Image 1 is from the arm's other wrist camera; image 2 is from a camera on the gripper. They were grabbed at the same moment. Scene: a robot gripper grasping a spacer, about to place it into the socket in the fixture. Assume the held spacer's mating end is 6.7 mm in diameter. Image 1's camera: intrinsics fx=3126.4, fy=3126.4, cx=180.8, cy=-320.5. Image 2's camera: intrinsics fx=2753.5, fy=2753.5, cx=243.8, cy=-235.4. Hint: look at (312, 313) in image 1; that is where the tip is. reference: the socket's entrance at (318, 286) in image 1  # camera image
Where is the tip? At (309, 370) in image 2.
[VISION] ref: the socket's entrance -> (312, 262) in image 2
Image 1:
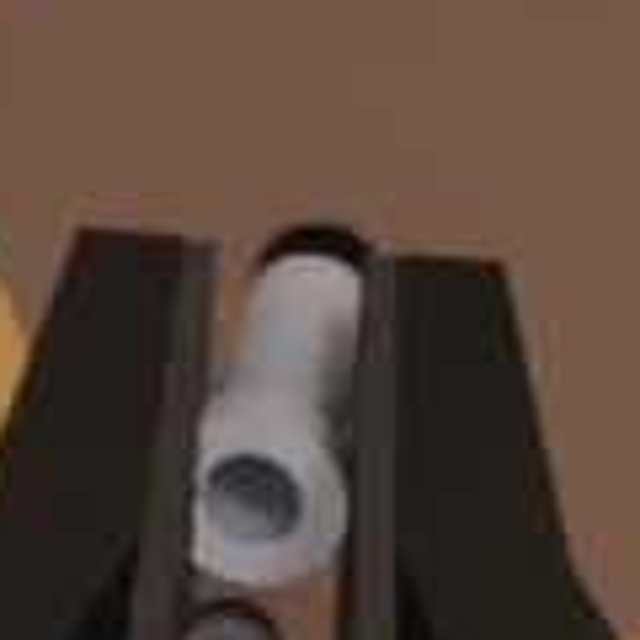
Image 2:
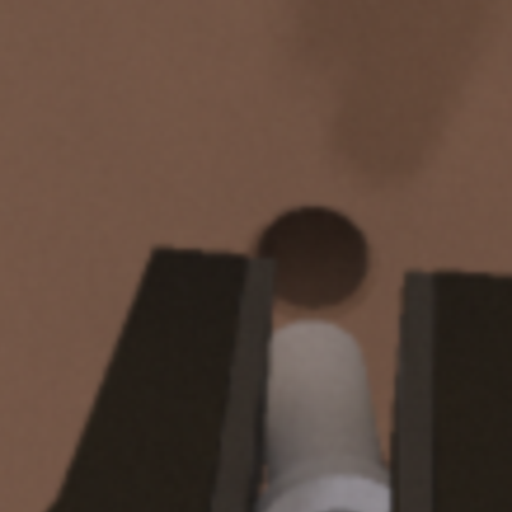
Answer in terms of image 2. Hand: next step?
Swing the spacer's tail end 4° left, pivoting on its tip. Shift the spacer 0.0028 m to the near side. Then guide it straight in.
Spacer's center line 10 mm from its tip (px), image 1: (281, 408)
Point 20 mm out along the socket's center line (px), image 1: (287, 480)
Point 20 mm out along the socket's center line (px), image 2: (315, 433)
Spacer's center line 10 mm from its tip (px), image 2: (323, 462)
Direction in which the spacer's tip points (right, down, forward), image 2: [-0.06, -0.31, 0.95]
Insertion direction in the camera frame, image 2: [0.02, -0.30, 0.95]
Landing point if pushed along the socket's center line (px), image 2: (308, 303)
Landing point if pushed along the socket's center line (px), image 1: (324, 240)
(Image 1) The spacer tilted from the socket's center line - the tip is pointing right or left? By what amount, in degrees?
4° right
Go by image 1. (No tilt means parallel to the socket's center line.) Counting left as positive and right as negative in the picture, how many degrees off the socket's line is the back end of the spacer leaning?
4°
